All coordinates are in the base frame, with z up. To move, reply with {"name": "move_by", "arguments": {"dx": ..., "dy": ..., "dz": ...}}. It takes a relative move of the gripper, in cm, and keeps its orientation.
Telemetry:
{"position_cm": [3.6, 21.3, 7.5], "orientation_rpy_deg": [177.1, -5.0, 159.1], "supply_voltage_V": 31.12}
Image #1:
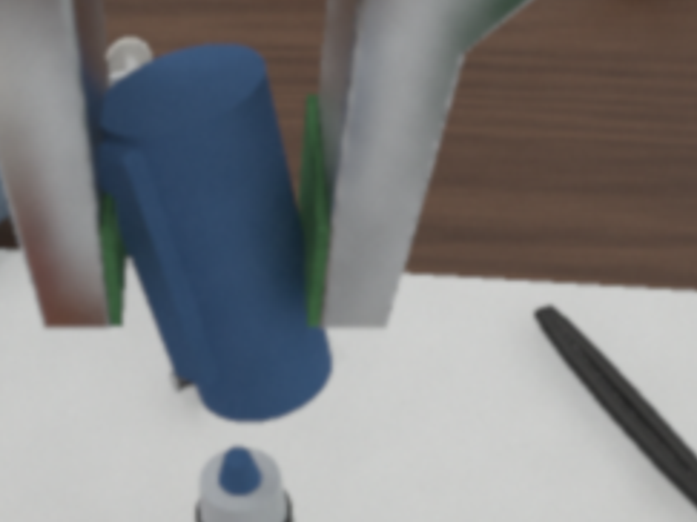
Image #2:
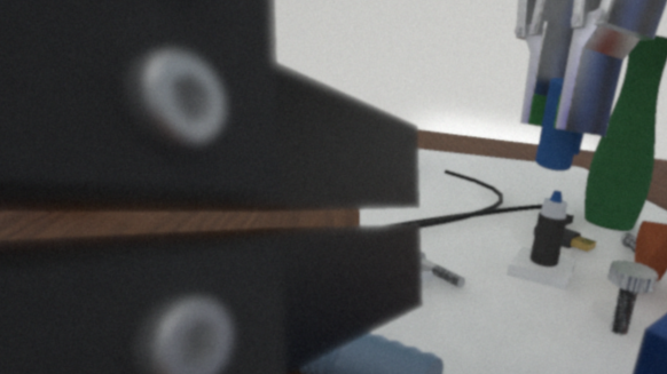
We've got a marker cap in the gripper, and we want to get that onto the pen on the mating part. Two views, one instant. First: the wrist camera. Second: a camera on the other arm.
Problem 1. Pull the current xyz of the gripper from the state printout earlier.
[3.6, 21.3, 7.5]
